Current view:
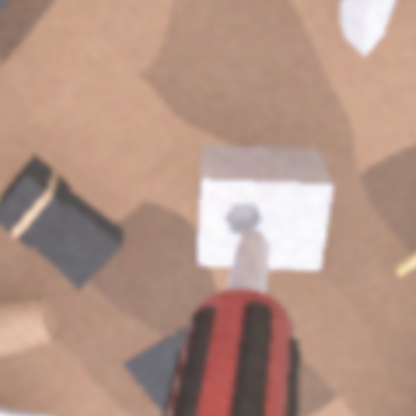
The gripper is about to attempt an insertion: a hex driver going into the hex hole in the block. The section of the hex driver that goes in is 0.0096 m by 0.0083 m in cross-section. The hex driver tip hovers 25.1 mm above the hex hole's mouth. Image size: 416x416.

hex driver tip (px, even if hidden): (253, 244)
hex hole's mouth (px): (243, 220)
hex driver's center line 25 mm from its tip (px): (247, 287)
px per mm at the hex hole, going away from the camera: 3.3
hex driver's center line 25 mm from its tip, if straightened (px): (258, 287)
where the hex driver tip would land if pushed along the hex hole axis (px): (249, 207)

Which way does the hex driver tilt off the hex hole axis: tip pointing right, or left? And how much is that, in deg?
6 degrees right

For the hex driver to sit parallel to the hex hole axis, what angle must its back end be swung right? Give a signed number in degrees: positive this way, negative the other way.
6

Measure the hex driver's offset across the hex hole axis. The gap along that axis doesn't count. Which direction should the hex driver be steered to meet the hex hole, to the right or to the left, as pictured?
It should be steered to the left.

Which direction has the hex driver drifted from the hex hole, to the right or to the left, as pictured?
It has drifted to the right.

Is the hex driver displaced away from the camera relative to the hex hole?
No

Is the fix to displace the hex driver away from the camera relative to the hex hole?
Yes
